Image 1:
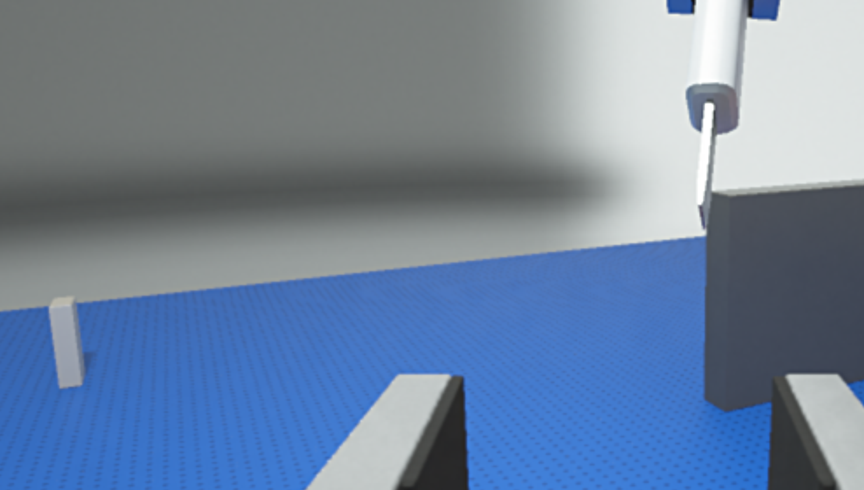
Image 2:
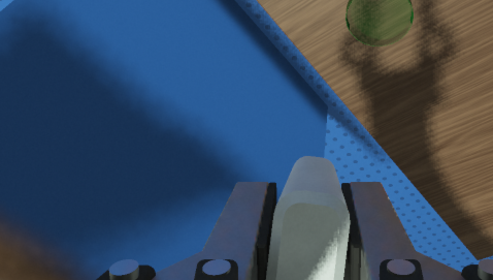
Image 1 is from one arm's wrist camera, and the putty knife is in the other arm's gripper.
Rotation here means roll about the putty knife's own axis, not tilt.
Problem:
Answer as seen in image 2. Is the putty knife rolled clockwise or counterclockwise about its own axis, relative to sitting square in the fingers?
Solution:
Clockwise
